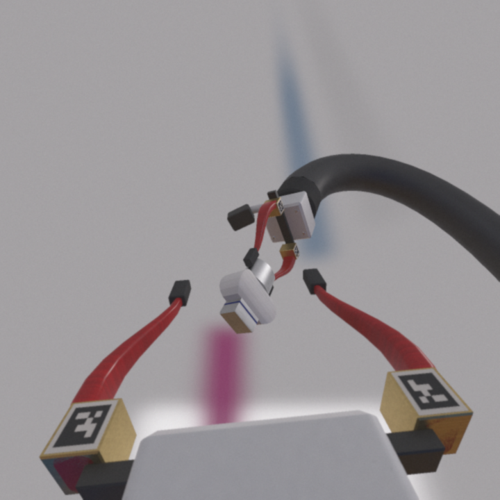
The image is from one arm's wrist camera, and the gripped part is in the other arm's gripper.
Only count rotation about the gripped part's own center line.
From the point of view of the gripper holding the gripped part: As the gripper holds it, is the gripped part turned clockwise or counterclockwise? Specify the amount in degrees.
clockwise, 12 degrees

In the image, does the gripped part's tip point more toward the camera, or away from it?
toward
